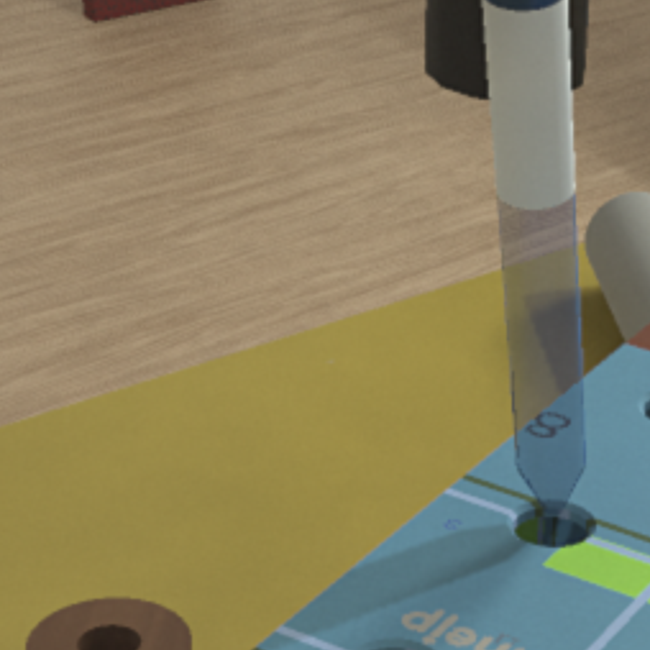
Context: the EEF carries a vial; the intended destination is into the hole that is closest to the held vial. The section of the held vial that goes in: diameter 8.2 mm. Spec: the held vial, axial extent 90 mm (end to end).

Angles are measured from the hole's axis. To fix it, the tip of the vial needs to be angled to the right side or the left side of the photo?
It needs to be angled to the left side.
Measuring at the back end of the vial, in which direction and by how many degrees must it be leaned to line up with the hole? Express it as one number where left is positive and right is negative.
-5°
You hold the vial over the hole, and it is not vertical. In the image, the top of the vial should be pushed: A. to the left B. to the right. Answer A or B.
B
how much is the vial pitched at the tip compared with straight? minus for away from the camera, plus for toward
-9°
